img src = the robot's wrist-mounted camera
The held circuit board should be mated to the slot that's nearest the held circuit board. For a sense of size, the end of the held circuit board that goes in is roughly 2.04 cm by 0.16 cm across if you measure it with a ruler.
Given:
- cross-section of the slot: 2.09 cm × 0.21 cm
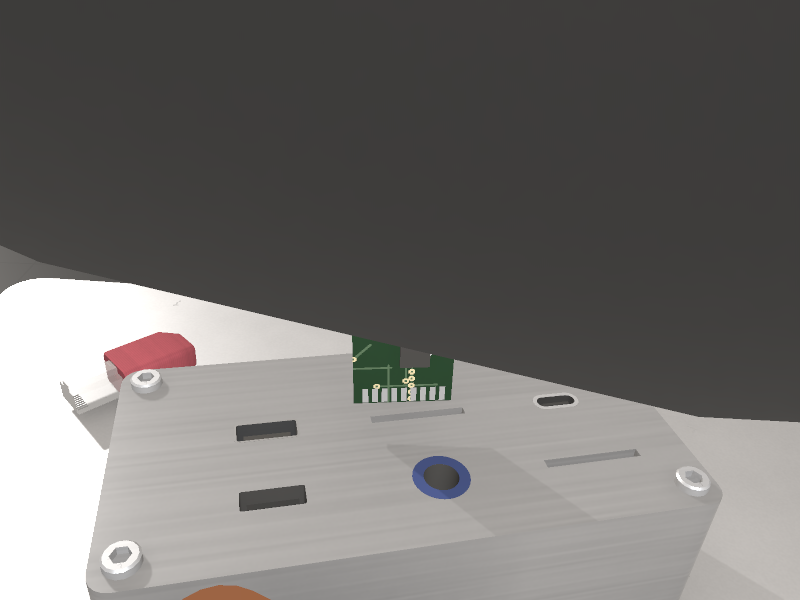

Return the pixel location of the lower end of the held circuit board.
[402, 399]

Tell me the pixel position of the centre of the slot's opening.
[418, 415]

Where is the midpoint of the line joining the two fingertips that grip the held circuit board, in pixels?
[405, 224]

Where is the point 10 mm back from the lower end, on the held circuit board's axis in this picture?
[403, 362]

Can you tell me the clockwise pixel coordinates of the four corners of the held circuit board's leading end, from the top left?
[353, 399], [449, 395], [450, 400], [353, 404]

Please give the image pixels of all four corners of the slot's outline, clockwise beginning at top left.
[370, 416], [462, 407], [465, 413], [372, 423]

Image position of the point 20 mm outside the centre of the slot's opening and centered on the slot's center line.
[425, 339]

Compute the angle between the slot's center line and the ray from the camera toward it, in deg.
50°

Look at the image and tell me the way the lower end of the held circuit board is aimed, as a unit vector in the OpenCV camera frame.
[-0.02, 0.84, 0.54]

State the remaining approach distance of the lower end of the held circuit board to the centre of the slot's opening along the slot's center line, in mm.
5.8 mm

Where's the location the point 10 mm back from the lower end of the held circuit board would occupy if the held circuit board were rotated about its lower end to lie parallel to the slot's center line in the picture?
[405, 361]

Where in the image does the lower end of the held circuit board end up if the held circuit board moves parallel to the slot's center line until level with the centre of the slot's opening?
[400, 421]

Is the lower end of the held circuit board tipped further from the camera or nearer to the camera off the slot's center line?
Further

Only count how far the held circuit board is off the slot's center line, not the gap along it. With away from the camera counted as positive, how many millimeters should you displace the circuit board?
2.6 mm

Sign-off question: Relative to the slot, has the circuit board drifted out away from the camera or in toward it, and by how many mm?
In toward the camera, 2.6 mm

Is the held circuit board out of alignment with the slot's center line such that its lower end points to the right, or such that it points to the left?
Right

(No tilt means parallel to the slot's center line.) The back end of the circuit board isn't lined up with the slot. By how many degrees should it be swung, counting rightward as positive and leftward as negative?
+2°

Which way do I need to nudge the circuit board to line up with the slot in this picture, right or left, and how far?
Right, 3.7 mm

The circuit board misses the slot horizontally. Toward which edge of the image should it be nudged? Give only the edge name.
right

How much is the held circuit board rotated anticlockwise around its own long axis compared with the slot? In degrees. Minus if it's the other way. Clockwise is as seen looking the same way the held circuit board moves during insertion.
-9

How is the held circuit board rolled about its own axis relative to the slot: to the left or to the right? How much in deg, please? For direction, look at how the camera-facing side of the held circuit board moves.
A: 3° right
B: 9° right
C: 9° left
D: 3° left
C
